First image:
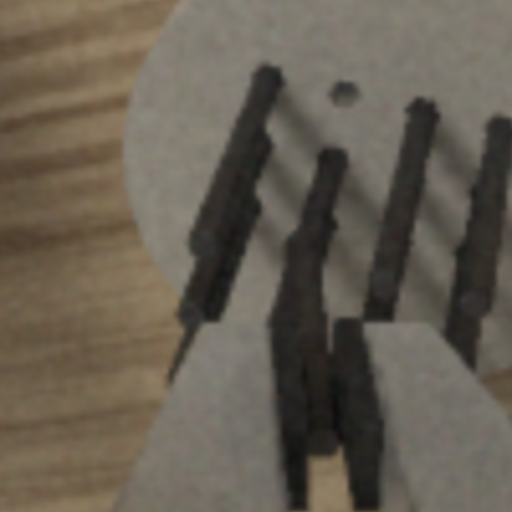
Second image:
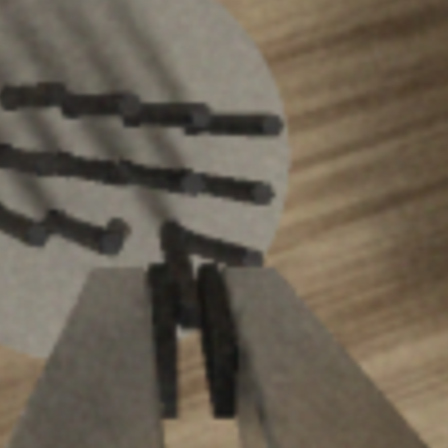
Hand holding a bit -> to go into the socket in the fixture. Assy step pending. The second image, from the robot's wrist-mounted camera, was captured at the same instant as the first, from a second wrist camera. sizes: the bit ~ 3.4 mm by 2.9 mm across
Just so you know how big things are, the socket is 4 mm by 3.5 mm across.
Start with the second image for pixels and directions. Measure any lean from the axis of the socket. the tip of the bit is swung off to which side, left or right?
right
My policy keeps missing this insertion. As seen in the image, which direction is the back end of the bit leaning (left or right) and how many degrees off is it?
Left, 11.1 degrees
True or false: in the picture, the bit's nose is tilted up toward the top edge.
True
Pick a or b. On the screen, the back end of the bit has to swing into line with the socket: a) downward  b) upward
b
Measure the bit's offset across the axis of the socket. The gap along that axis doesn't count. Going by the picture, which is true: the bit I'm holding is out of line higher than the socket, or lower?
higher
